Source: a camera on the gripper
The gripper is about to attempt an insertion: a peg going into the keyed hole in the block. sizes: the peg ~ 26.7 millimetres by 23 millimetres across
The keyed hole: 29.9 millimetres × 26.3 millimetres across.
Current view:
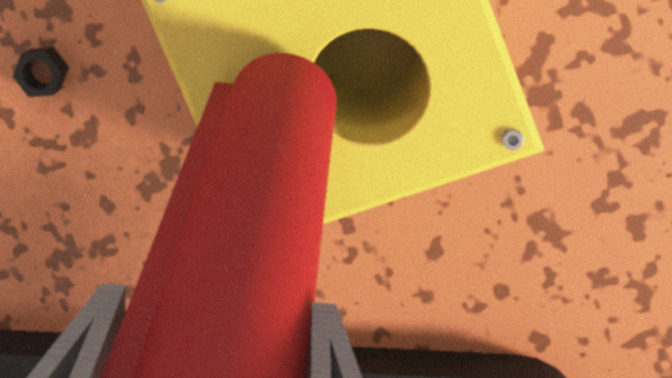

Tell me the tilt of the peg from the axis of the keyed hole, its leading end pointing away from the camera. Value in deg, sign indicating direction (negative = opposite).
-12

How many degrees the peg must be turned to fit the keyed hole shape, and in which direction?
27° counterclockwise

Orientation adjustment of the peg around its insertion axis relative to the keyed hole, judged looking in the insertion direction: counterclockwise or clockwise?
counterclockwise

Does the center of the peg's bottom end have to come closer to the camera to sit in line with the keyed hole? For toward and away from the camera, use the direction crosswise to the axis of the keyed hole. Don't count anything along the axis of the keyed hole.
yes

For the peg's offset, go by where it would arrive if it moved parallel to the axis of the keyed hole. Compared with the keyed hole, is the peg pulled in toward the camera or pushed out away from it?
Pushed out

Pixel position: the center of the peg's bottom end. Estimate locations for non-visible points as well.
[283, 100]

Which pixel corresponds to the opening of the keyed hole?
[368, 87]

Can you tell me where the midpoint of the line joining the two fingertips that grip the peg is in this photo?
[217, 321]

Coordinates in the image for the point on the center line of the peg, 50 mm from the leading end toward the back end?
[251, 241]

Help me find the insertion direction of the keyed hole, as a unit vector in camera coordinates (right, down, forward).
[0.13, -0.22, 0.97]

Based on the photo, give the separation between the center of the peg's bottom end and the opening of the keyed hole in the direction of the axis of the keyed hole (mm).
3.5 mm

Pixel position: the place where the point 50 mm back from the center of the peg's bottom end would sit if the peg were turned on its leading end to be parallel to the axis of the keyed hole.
[251, 185]

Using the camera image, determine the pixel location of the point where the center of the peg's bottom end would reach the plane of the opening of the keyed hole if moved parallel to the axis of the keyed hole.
[284, 96]
